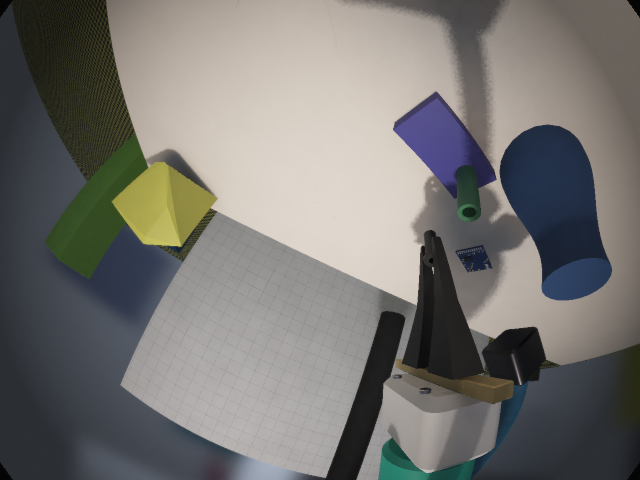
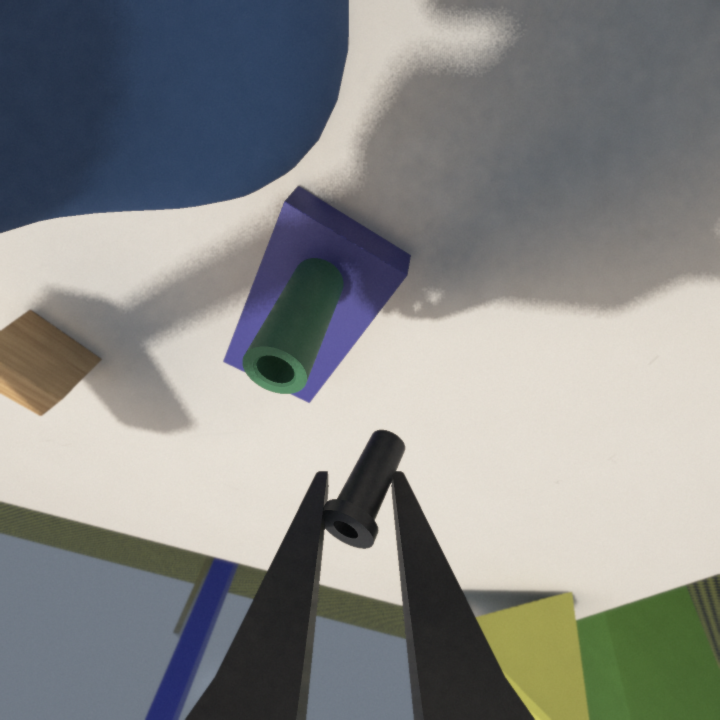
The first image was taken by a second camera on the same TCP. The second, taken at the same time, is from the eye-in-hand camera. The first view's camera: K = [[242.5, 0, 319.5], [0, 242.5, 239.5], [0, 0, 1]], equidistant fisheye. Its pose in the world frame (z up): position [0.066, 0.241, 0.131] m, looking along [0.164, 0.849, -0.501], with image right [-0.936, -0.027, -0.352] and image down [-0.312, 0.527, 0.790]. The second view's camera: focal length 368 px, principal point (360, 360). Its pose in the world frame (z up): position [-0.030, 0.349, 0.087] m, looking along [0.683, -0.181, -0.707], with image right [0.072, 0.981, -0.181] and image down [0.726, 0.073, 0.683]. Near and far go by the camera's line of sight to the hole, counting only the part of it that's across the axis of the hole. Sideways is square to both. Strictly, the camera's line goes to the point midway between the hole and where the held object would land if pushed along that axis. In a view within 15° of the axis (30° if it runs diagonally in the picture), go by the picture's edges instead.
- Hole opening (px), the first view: (469, 213)
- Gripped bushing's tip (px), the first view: (429, 235)
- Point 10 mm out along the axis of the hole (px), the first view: (469, 228)
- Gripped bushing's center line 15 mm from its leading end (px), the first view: (432, 254)
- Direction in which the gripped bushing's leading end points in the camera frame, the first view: [0.24, -0.68, 0.70]
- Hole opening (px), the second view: (274, 371)
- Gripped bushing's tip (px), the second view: (388, 443)
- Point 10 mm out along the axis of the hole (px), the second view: (254, 413)
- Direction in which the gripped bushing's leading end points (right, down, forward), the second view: [0.41, -0.57, 0.71]
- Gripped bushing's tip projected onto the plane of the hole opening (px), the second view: (390, 425)
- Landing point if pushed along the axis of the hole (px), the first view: (430, 229)
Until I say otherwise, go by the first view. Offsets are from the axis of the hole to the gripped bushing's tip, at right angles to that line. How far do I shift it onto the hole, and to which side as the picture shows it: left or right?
21.0 mm to the right
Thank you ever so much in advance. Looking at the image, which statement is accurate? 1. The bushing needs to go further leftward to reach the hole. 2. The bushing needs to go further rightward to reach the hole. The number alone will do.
2
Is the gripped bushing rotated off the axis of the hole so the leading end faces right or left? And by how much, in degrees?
Left, 11°
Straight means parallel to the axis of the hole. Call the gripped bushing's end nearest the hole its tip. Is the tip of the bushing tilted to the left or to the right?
The tip is tilted to the left.
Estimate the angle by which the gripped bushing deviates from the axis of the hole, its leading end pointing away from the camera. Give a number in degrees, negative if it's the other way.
10
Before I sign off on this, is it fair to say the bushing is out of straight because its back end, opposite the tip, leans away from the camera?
No
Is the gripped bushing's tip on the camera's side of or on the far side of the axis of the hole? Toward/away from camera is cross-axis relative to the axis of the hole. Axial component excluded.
Far side
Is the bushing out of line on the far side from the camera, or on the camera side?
On the far side from the camera, 14.3 mm.
